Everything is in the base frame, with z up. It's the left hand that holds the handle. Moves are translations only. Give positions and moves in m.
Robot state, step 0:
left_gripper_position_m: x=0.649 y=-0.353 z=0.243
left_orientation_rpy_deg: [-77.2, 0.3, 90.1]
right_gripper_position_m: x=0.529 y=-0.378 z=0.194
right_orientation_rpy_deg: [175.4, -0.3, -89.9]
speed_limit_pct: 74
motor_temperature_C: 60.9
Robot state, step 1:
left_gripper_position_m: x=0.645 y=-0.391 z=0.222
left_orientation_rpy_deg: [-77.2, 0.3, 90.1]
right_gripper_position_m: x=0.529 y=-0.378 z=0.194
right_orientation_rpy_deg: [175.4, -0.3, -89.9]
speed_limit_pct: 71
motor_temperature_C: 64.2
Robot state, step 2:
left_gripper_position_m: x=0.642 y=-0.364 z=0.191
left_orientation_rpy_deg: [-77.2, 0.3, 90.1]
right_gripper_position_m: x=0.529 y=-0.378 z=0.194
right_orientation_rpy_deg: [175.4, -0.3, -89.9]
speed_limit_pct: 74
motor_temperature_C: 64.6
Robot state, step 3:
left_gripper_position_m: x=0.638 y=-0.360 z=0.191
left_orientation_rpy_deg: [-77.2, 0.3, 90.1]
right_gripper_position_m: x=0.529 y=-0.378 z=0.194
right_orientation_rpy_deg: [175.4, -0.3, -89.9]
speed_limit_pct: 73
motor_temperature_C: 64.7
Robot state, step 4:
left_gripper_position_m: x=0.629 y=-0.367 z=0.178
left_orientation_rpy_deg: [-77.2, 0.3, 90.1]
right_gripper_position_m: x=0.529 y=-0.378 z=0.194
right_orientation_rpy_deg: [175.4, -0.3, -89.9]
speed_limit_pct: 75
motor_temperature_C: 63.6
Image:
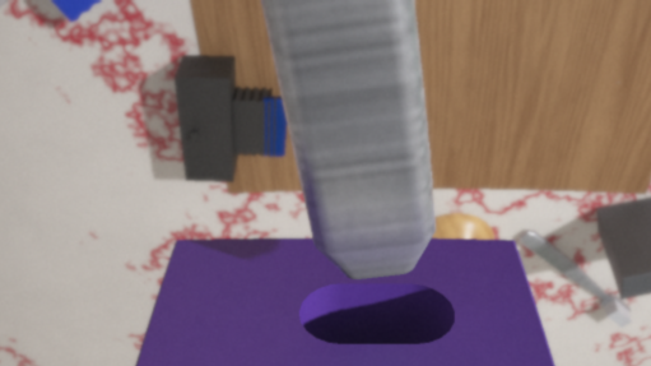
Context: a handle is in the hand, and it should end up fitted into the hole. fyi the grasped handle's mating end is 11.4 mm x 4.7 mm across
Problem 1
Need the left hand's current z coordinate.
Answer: 0.178
